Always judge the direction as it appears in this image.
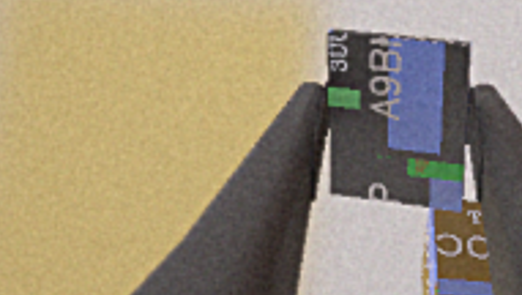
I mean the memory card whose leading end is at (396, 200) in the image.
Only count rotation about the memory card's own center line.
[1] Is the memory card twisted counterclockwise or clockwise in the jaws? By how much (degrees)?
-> 11° clockwise
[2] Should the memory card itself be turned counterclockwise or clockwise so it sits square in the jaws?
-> counterclockwise
